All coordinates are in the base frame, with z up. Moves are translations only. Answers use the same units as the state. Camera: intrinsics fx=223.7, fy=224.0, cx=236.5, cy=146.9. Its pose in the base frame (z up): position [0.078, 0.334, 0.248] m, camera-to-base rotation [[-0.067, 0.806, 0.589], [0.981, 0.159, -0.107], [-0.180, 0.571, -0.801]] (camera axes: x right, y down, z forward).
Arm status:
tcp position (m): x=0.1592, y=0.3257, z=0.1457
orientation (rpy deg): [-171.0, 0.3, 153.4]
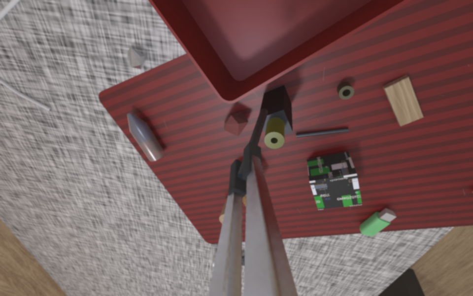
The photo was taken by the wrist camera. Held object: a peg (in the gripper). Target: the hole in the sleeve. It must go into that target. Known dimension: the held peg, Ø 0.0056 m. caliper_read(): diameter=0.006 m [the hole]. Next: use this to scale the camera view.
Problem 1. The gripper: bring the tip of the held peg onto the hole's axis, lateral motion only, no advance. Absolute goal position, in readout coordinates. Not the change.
x=0.1908, y=0.3374, z=0.1457
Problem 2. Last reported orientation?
[-171.0, 0.3, 153.4]
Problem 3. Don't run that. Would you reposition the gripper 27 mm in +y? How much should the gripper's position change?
x=0.0000, y=0.0270, z=0.0000
